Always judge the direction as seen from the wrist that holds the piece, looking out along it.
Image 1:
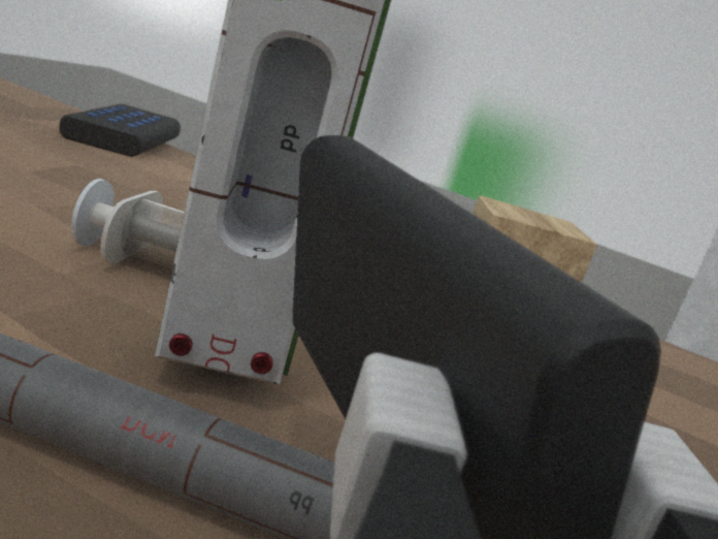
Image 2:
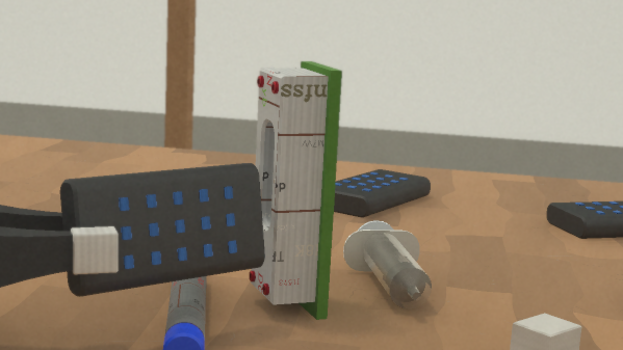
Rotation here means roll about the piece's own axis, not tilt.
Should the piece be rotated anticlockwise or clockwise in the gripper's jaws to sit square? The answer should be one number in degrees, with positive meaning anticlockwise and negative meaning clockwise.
-11.8
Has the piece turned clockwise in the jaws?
no
